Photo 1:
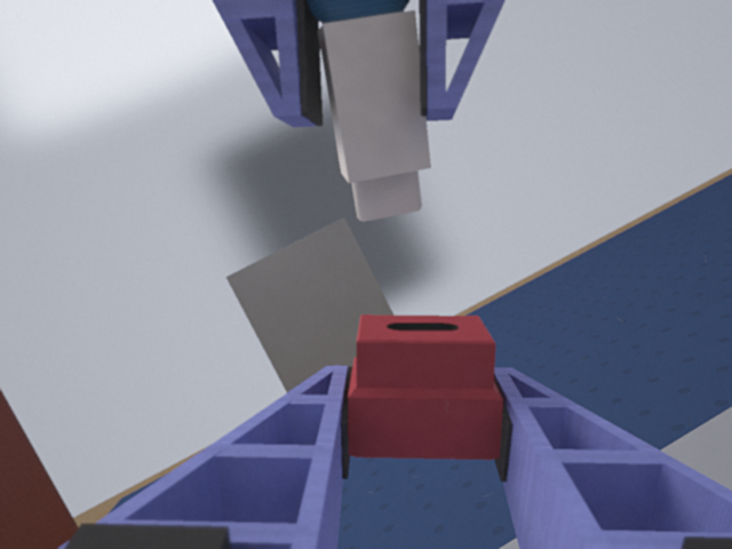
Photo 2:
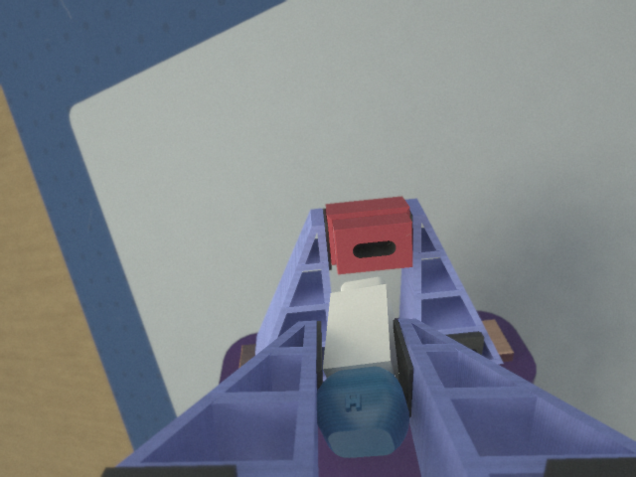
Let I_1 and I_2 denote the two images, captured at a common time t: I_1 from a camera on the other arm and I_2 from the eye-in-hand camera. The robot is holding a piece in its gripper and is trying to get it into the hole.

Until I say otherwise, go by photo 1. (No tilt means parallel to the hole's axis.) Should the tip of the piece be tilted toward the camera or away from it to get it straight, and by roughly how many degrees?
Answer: Toward the camera, 10°
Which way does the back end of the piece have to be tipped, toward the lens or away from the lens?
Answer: Away from the lens
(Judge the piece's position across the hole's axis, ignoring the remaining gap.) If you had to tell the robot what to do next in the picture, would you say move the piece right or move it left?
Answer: I'd say move it right.
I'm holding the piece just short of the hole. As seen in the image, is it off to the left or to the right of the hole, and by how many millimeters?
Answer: To the left, 6.6 mm
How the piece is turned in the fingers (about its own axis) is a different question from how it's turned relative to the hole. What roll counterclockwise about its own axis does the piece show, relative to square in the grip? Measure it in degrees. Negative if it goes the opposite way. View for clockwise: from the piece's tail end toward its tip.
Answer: 15
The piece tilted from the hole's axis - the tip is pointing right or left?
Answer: Right
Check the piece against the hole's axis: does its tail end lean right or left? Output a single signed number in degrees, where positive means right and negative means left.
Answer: -8
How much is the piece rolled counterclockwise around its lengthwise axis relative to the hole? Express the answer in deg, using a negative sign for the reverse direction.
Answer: 11
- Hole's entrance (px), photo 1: (422, 326)
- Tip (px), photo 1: (390, 214)
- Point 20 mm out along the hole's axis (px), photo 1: (424, 226)
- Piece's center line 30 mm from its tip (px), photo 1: (366, 43)
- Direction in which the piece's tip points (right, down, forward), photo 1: [0.15, 0.92, 0.37]
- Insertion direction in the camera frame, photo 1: [0.00, 0.98, 0.21]
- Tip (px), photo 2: (363, 284)
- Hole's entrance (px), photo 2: (374, 249)
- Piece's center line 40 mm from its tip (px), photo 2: (361, 408)
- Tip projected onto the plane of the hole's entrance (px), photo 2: (354, 250)
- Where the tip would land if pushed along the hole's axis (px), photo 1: (389, 326)
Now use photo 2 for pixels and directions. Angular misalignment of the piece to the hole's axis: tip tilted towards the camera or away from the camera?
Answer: Towards
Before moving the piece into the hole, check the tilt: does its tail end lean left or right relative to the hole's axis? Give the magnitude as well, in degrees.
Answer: Left, 10°
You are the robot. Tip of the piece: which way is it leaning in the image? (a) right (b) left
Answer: a
